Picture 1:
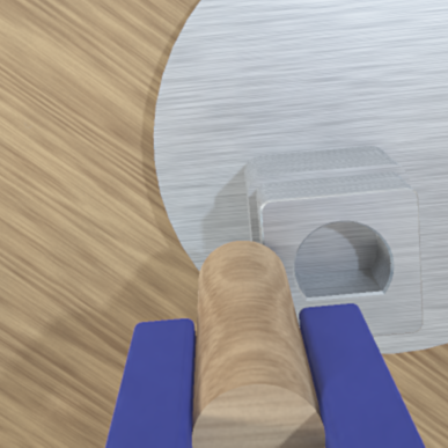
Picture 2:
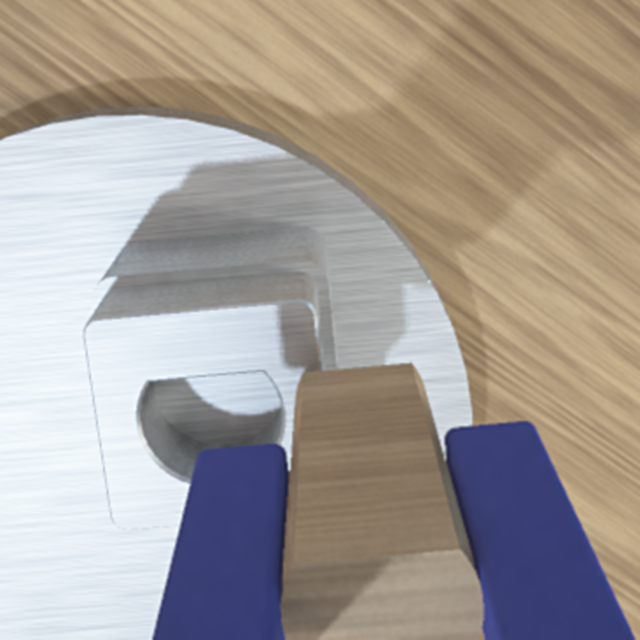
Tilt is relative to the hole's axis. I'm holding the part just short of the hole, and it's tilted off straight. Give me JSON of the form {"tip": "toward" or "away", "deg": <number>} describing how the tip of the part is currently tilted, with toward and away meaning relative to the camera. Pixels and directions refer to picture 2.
{"tip": "away", "deg": 3}

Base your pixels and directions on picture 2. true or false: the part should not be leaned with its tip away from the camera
true

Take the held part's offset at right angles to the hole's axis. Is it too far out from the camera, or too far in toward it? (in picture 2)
Too far in toward the camera, 4.6 mm.

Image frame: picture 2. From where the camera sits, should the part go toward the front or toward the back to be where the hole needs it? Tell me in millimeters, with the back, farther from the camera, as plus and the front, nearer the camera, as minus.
+4.6 mm

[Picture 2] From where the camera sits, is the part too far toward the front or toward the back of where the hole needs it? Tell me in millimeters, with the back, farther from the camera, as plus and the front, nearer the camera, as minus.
-4.6 mm

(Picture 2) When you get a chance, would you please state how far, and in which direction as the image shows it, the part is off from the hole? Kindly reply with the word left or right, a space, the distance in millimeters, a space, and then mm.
right 23.2 mm
